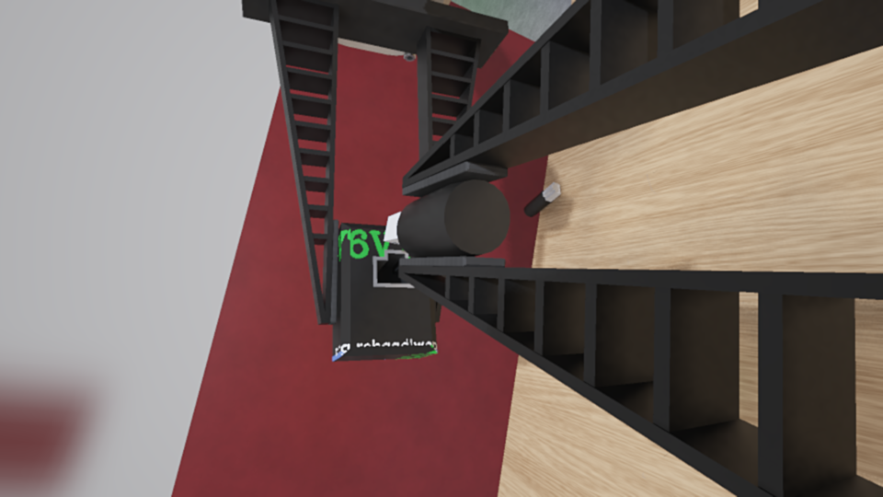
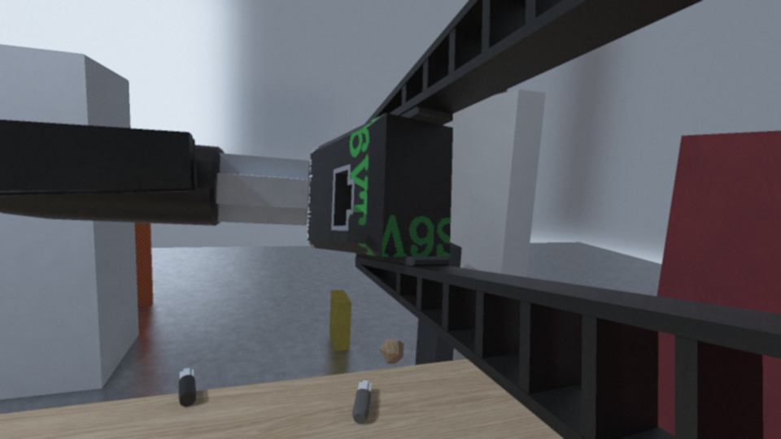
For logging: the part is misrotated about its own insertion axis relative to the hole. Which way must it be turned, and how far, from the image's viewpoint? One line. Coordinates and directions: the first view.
counterclockwise 9.1 degrees
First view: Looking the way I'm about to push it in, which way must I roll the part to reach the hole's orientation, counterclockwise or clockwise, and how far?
Counterclockwise, 9.1°.
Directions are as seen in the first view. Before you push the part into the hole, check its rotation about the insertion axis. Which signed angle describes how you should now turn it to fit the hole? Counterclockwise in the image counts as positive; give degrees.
+9.1°
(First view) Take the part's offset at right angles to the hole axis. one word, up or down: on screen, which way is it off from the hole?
up
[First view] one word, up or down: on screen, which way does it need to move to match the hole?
down
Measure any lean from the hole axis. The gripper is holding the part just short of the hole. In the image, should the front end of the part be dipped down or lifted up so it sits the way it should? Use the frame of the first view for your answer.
down
